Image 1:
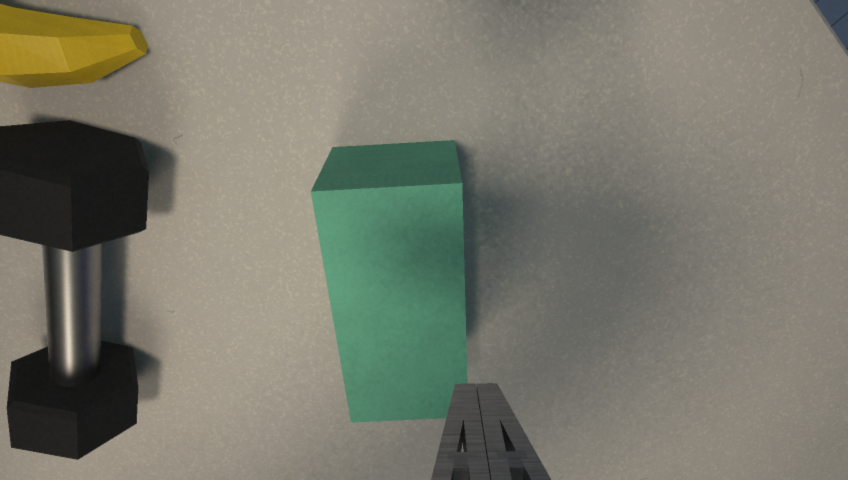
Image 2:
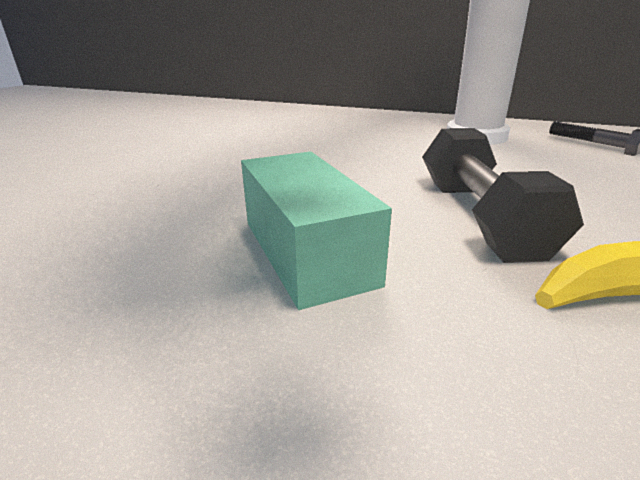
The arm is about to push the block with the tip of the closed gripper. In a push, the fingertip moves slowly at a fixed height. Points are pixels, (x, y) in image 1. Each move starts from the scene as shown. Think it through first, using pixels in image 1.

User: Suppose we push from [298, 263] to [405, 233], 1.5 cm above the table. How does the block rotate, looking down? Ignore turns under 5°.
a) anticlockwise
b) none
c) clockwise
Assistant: Center of mass: [401, 284]
Looking along the push, its line passes 2.0 cm left of the center of mass.
Pushing on the left turns it clockwise.
Answer: c

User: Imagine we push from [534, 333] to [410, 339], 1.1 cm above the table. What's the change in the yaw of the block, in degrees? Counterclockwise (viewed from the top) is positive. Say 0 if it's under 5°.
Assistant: Center of mass: [401, 284]
Looking along the push, its line passes 5.1 cm left of the center of mass.
Pushing on the left turns it clockwise.
Answer: -28

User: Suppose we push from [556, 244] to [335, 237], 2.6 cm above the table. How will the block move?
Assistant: Center of mass: [401, 284]
Looking along the push, its line passes 2.4 cm right of the center of mass.
Pushing on the right turns it counterclockwise.
Answer: It slides, and turns counterclockwise by about 50° (seen from above).

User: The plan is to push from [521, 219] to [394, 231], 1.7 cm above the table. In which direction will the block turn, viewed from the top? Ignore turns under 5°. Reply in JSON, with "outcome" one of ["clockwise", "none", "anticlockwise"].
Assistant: Center of mass: [401, 284]
Looking along the push, its line passes 2.5 cm right of the center of mass.
Pushing on the right turns it counterclockwise.
Answer: {"outcome": "anticlockwise"}

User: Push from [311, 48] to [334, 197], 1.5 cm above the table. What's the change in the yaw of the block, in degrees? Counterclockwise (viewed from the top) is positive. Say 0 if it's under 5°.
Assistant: Center of mass: [401, 284]
Looking along the push, its line passes 3.1 cm right of the center of mass.
Pushing on the right turns it counterclockwise.
Answer: 6
